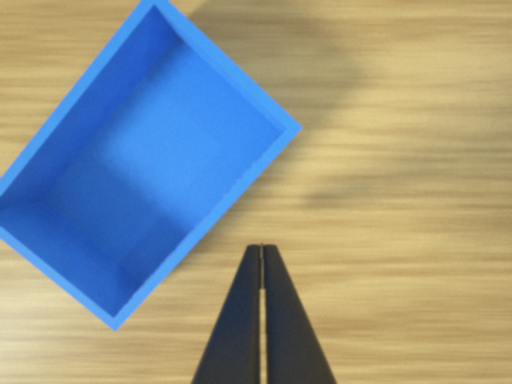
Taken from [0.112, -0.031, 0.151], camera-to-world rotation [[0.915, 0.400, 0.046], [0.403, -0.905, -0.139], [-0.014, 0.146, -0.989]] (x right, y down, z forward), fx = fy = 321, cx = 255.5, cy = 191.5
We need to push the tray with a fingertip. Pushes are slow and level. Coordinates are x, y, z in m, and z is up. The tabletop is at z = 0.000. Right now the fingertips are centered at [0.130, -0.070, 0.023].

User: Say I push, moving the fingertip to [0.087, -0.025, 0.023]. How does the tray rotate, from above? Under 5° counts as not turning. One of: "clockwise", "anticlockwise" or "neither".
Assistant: anticlockwise

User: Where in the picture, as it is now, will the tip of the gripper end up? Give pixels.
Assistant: [208, 102]

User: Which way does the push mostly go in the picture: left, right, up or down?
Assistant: up

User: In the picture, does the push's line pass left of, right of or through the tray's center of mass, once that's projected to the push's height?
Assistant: Right of it

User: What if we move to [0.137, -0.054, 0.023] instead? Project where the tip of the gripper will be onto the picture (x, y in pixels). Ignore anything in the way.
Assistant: [294, 219]
